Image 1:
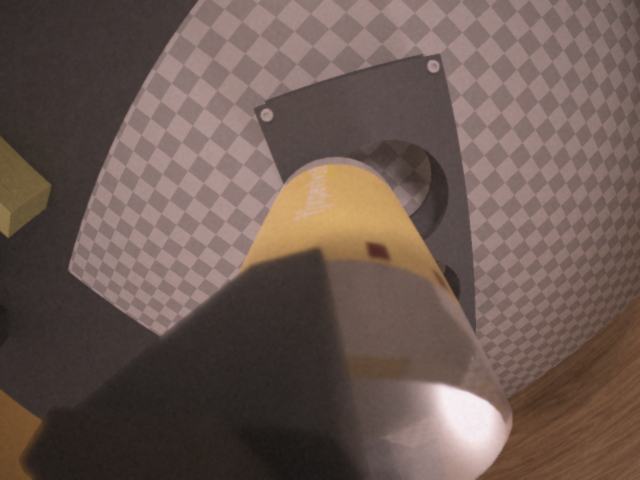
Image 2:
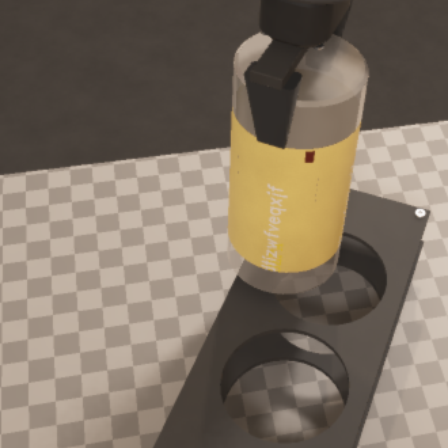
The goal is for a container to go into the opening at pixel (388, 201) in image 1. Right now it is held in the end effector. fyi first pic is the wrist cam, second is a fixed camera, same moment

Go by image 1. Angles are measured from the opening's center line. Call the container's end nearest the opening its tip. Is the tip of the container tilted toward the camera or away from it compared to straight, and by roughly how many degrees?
Away from the camera, 6°
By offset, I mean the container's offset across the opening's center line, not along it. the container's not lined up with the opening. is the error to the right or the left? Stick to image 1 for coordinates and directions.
to the left
